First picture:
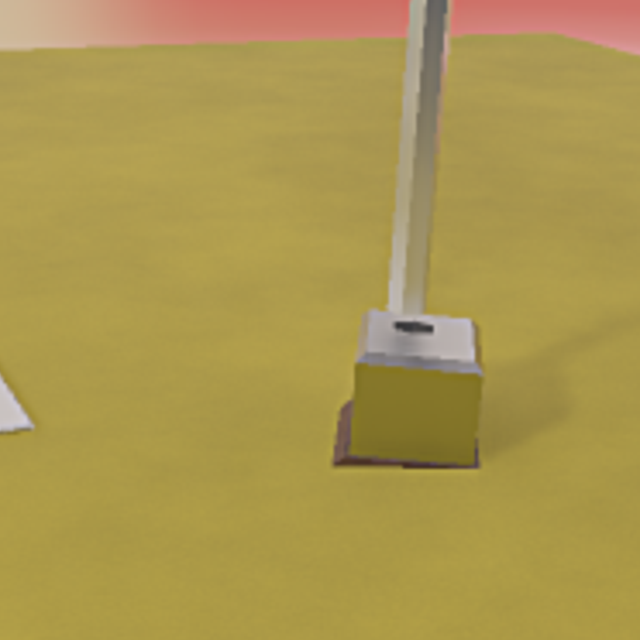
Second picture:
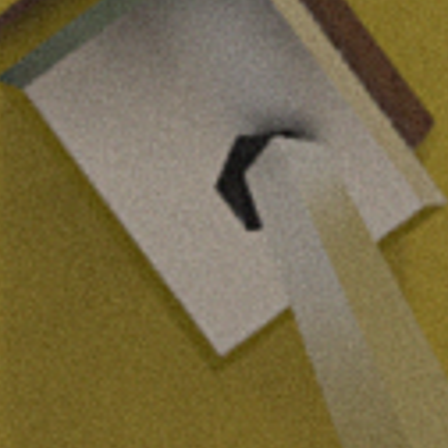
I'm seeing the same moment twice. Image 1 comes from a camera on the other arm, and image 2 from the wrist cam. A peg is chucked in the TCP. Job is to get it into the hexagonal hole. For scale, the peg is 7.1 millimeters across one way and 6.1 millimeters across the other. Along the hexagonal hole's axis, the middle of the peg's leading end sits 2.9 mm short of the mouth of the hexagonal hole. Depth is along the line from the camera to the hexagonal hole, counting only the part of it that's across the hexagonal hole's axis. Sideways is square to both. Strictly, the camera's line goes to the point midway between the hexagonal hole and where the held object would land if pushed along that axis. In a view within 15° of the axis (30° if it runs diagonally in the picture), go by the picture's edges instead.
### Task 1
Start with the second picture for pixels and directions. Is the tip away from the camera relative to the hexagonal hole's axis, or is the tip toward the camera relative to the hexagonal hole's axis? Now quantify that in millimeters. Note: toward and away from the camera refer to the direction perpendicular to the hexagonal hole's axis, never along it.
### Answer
Toward, 0.2 mm
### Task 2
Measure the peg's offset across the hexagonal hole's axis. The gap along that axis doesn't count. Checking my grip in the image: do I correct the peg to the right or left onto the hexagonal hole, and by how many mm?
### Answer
Left, 1.6 mm
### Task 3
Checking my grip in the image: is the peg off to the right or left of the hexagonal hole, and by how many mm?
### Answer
Right, 1.6 mm
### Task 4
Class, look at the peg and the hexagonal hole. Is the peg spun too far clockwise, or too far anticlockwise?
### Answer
clockwise
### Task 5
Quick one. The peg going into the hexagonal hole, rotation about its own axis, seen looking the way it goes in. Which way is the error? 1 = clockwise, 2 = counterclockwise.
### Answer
1
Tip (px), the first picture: (406, 310)
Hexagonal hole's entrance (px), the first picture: (414, 327)
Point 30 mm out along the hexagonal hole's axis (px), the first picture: (428, 155)
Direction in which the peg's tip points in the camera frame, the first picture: [-0.11, 0.86, 0.49]
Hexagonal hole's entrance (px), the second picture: (269, 180)
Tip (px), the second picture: (292, 181)
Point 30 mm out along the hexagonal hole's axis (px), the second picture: (331, 338)
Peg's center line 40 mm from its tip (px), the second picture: (397, 421)
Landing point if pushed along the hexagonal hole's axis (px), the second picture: (287, 170)
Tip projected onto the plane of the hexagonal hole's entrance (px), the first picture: (405, 326)
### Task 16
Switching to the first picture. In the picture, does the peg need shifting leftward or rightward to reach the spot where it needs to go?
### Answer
It needs shifting rightward.
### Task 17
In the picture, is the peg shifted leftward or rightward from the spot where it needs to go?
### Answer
It's shifted leftward.
